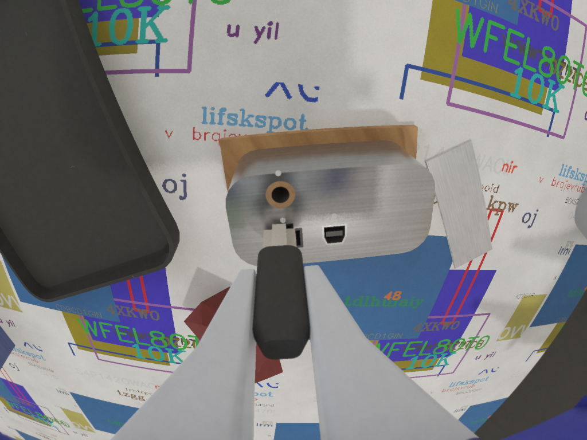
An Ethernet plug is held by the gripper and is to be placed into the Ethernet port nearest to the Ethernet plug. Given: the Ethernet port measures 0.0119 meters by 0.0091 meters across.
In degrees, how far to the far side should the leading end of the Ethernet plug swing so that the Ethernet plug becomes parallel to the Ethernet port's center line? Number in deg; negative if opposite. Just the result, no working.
0.0

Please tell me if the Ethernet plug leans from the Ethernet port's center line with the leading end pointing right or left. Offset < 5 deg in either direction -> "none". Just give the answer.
none

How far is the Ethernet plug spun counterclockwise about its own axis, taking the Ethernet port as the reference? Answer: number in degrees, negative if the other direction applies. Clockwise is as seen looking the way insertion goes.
-2.1

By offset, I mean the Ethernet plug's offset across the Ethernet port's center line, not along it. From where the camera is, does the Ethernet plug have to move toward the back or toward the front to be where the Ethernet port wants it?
back

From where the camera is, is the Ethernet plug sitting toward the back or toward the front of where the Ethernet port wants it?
front
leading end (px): [279, 236]
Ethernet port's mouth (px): [284, 239]
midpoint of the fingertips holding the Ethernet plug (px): [280, 280]
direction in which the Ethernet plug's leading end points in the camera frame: [-0.05, -0.47, 0.88]
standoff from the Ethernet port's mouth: 2.1 mm
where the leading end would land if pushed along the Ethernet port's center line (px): [279, 233]
